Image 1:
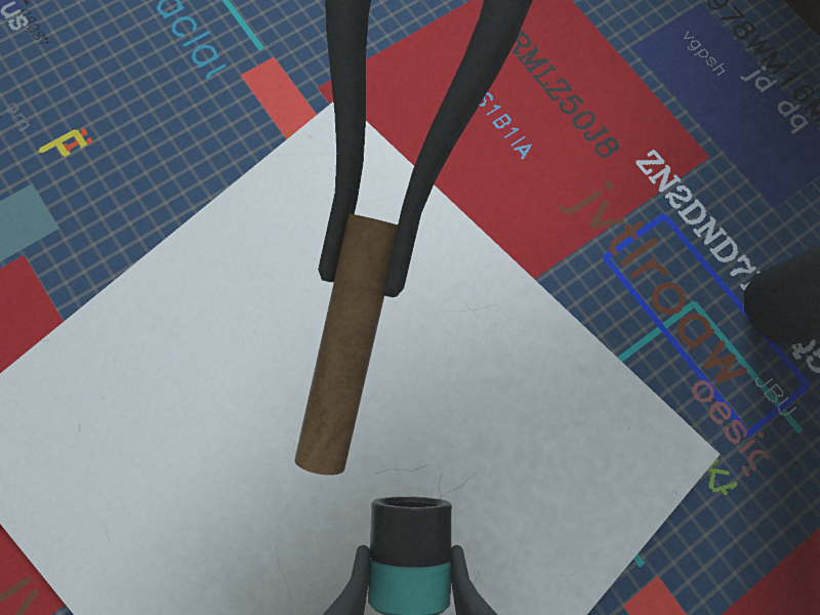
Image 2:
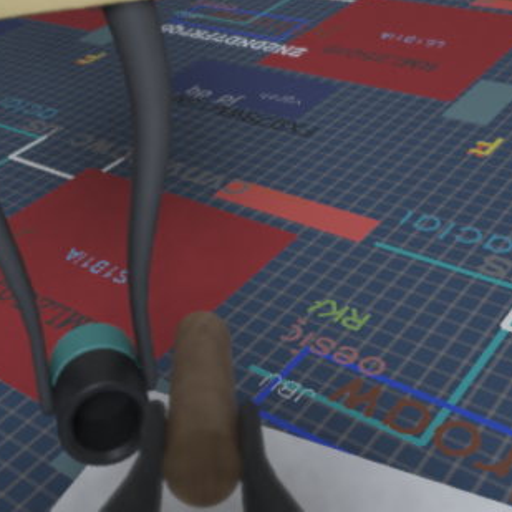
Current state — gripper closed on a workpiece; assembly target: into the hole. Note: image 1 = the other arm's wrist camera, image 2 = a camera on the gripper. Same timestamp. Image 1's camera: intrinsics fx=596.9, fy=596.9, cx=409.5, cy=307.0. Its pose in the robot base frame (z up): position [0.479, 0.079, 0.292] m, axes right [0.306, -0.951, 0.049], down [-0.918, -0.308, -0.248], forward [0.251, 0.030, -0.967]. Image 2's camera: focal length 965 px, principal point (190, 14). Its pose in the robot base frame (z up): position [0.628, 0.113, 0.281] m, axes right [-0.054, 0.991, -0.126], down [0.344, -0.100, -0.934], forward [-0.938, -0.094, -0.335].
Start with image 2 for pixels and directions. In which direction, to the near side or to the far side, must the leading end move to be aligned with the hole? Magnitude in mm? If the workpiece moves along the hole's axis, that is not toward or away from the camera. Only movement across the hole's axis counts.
18 mm to the far side
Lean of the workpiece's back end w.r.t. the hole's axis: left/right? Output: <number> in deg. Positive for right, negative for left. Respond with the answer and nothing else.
-9
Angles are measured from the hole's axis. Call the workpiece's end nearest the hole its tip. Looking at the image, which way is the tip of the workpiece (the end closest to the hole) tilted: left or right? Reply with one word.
right
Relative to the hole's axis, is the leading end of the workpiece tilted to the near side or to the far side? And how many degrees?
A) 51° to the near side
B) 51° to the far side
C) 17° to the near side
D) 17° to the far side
D
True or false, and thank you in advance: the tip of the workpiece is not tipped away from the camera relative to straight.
False
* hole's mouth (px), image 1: (411, 501)
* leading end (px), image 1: (319, 464)
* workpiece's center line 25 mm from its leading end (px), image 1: (345, 351)
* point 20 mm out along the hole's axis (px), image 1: (413, 419)
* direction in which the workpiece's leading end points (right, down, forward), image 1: [-0.23, 0.97, 0.09]
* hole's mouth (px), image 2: (106, 425)
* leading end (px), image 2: (202, 339)
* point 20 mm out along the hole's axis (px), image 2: (121, 493)
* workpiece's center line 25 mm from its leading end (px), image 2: (202, 389)
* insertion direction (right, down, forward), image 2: [-0.22, -0.22, 0.95]
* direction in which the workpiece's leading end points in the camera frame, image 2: [0.01, 0.00, 1.00]
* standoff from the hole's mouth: 10 mm
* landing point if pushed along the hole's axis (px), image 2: (190, 311)
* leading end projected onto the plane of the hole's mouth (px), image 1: (317, 515)
